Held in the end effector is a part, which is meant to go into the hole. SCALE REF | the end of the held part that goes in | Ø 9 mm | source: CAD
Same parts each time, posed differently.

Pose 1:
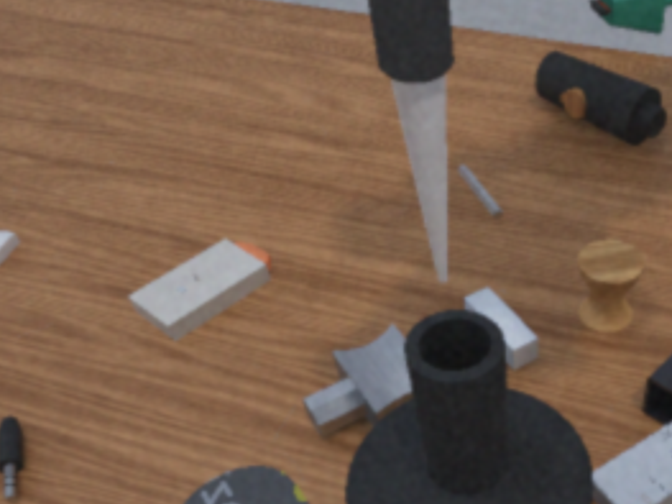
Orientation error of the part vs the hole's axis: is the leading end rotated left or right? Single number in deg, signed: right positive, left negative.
0
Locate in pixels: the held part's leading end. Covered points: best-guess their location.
(443, 279)

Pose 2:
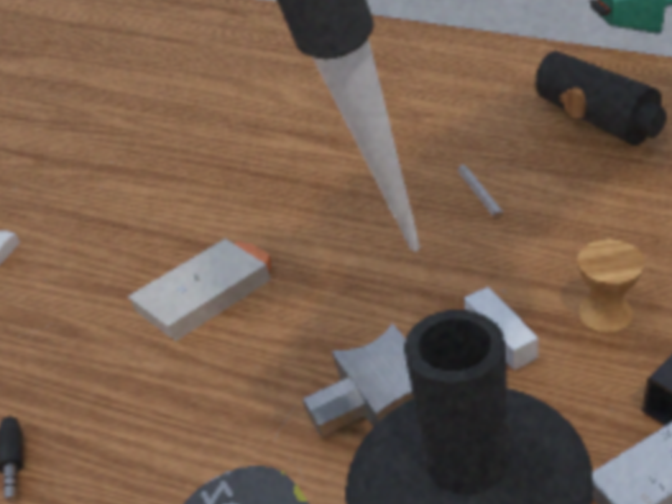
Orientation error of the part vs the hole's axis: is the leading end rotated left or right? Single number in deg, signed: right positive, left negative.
9
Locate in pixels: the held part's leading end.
(415, 248)

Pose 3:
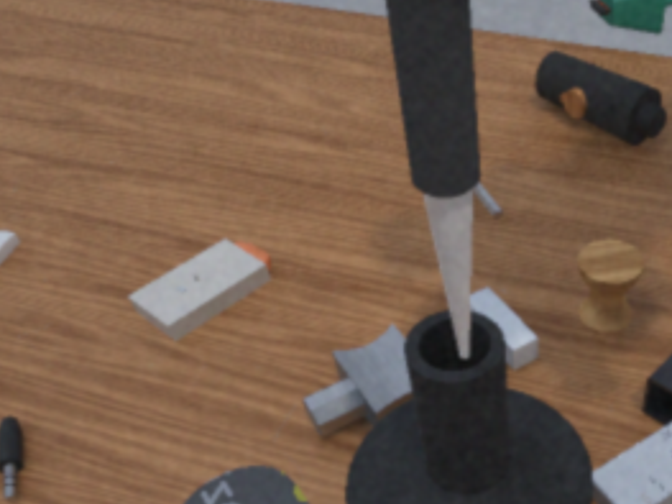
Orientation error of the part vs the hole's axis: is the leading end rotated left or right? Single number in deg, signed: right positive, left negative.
0
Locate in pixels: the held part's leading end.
(464, 355)

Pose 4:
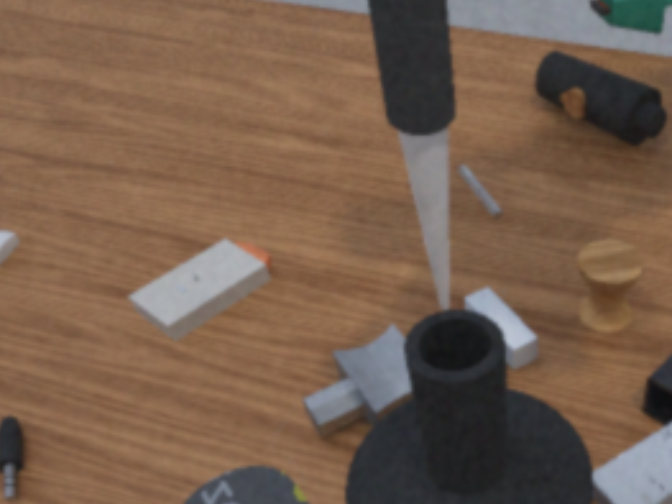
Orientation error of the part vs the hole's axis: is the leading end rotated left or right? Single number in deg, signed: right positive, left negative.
0
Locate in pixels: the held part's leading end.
(445, 307)
